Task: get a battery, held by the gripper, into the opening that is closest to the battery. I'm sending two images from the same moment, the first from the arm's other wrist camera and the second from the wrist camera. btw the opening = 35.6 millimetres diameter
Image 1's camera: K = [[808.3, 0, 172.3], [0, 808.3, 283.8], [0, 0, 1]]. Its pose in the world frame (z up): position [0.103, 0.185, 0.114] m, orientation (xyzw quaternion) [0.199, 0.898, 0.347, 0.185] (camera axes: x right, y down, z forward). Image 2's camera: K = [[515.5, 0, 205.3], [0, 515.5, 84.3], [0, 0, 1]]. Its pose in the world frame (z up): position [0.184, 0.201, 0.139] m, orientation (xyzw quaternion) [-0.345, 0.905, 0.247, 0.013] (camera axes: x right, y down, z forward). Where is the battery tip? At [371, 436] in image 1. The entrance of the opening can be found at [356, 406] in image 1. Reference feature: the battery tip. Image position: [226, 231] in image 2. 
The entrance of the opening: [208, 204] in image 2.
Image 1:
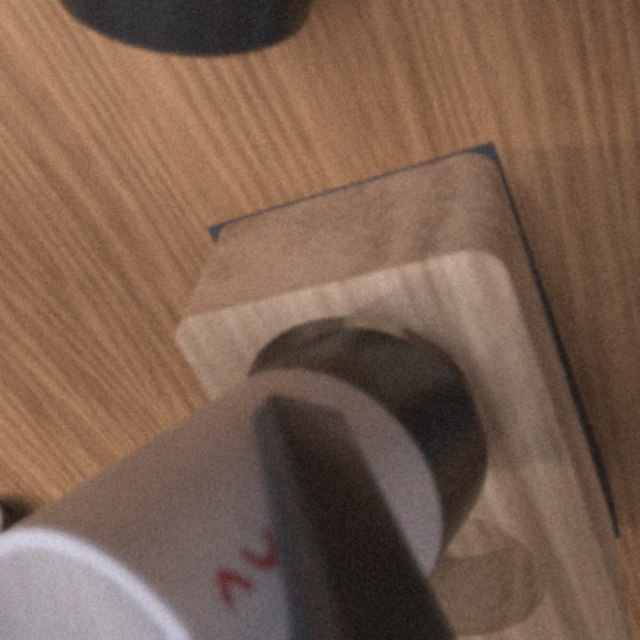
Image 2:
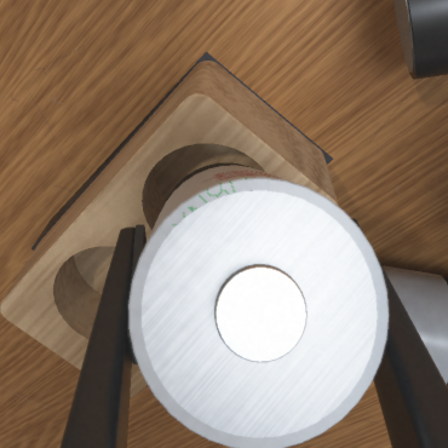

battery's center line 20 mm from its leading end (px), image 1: [306, 497]
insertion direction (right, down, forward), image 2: [0.08, -0.32, 0.94]
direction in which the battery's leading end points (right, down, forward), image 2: [-0.03, 0.12, 0.99]
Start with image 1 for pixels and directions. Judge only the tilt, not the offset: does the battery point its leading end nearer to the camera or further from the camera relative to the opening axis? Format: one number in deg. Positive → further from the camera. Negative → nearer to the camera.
17
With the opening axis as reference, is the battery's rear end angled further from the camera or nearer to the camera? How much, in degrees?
17 degrees nearer
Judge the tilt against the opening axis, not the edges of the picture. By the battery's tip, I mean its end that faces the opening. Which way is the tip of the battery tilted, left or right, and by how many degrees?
Right, 20 degrees
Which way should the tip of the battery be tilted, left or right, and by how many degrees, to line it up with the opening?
Left, 20 degrees
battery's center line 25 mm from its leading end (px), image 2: [235, 252]
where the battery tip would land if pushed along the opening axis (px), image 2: [228, 207]
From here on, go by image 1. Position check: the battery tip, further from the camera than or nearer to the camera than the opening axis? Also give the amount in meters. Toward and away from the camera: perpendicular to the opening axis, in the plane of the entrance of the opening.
0.004 m nearer
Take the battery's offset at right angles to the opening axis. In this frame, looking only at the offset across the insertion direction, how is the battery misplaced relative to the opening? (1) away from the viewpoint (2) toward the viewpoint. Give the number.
2
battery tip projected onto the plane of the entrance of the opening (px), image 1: [376, 388]
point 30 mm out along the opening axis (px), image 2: [197, 283]
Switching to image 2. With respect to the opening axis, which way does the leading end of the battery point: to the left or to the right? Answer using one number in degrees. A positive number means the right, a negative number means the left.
-4
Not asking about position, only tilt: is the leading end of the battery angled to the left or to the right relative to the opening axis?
left
